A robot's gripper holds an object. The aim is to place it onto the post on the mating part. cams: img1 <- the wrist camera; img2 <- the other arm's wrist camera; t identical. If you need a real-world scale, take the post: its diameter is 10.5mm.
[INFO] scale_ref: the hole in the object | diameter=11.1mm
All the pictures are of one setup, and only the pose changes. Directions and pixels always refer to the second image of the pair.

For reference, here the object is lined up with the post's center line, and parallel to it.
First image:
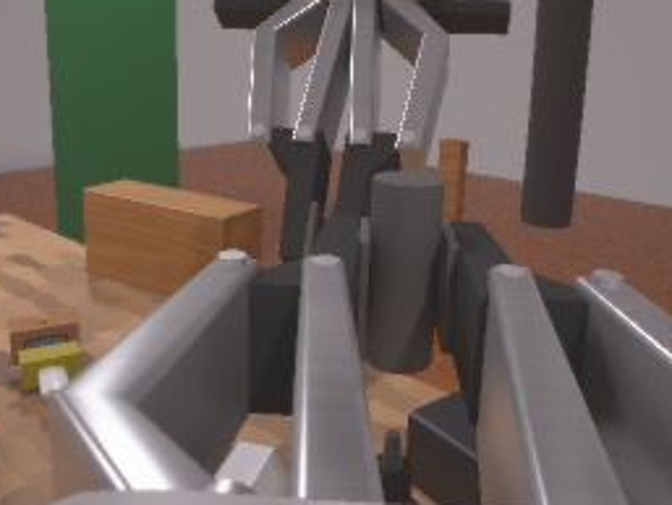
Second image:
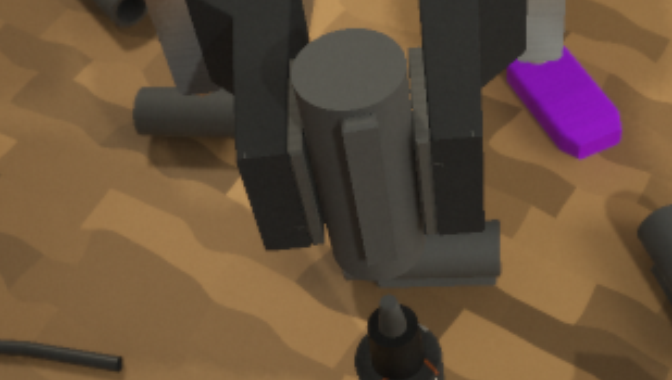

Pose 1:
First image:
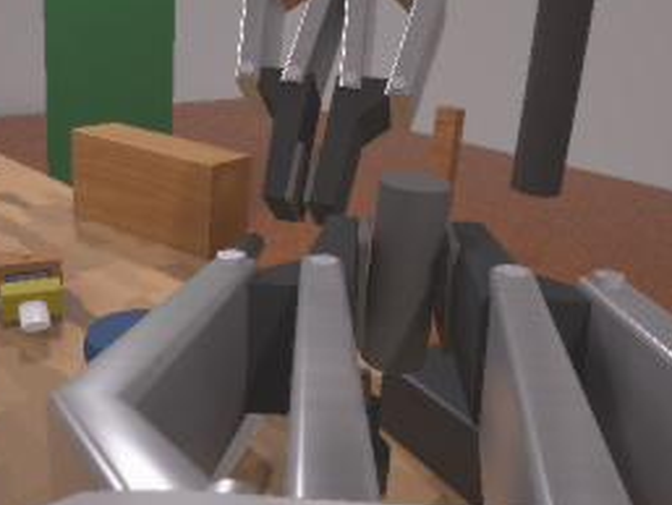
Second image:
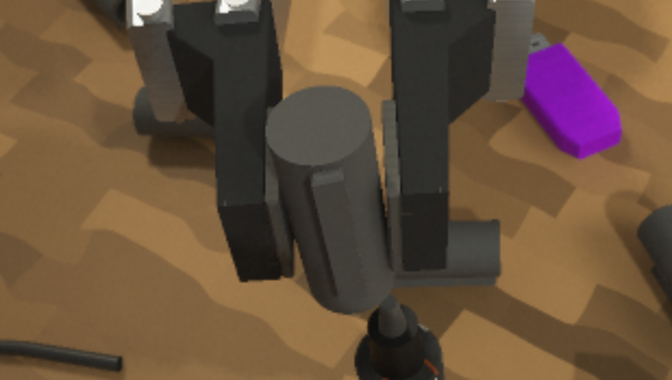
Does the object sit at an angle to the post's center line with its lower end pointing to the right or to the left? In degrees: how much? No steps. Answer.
0 degrees

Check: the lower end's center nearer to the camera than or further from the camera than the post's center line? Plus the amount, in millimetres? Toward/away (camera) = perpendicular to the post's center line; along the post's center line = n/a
further, 2.8 mm

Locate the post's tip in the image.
(388, 302)

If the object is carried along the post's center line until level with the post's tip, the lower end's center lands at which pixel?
(355, 294)

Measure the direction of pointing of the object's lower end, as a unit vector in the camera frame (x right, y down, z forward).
[0.04, 0.41, 0.91]

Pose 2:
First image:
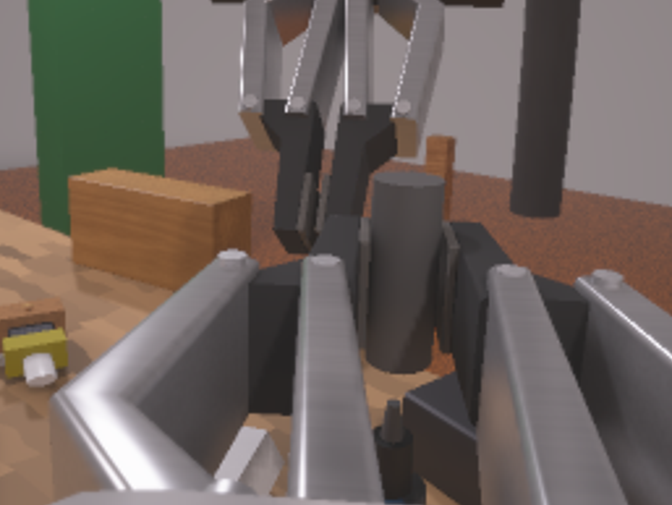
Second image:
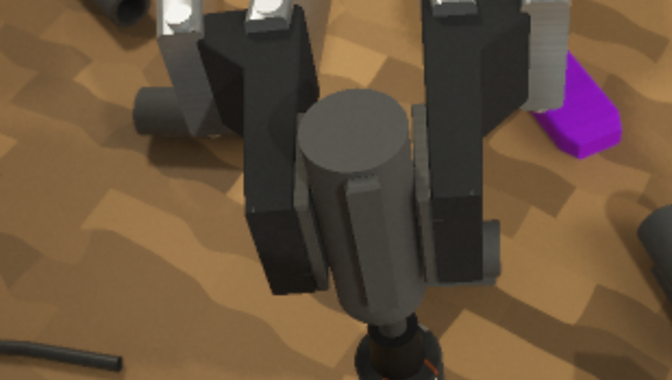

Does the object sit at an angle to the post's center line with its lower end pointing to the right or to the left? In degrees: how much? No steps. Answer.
0 degrees

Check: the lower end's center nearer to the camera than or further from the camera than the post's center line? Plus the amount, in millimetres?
nearer, 2.6 mm

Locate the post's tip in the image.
(388, 302)

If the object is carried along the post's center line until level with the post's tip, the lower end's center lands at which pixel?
(386, 315)

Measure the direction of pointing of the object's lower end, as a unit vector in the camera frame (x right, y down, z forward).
[0.04, 0.41, 0.91]

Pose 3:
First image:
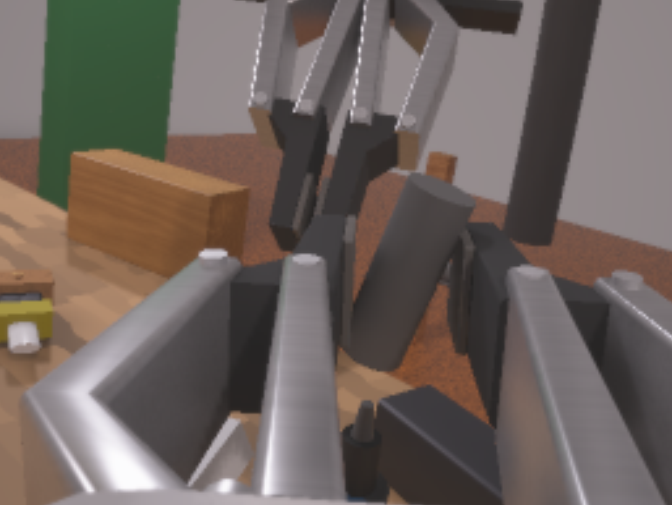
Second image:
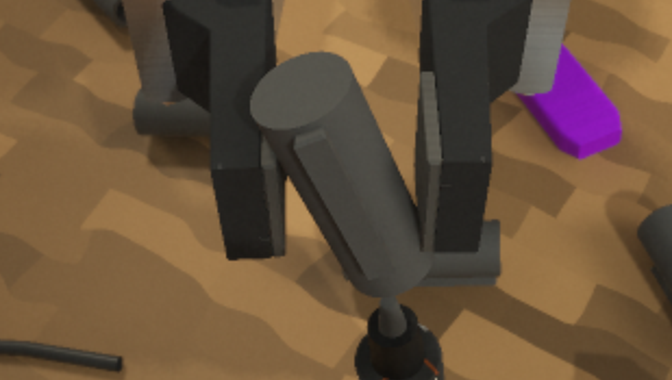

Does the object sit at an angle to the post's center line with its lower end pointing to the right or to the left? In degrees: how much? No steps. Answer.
right, 12 degrees

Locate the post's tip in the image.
(388, 302)

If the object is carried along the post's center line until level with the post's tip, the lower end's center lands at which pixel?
(397, 301)

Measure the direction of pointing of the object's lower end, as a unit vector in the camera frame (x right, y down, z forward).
[0.26, 0.46, 0.85]

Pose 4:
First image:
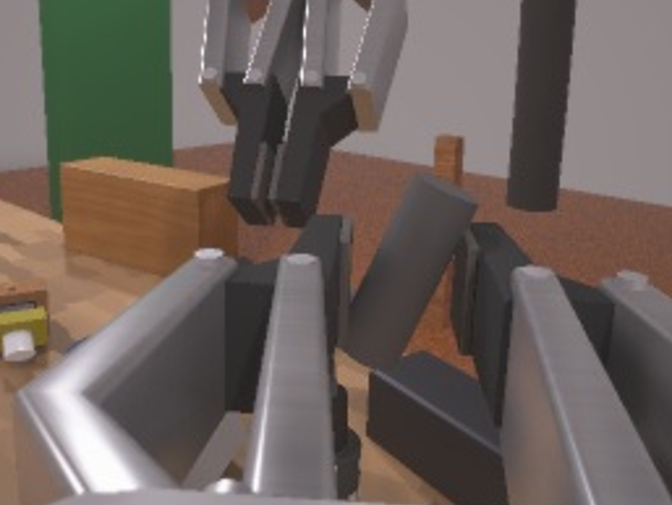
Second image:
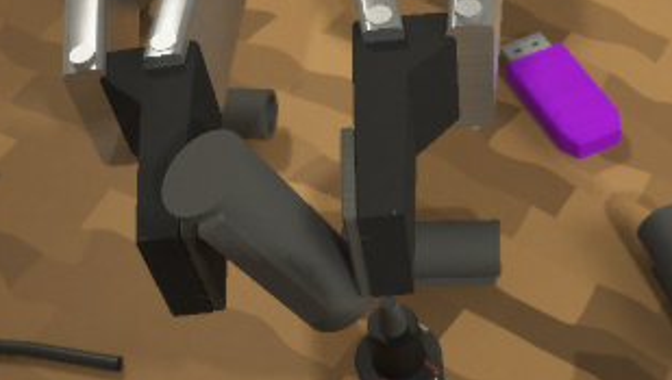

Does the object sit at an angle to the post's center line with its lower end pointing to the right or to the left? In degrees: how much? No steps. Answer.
right, 22 degrees

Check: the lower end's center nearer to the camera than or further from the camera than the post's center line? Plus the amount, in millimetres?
further, 2.0 mm

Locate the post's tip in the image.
(388, 302)

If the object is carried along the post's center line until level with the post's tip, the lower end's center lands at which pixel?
(340, 302)

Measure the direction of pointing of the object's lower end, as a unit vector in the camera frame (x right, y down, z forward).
[0.41, 0.34, 0.85]
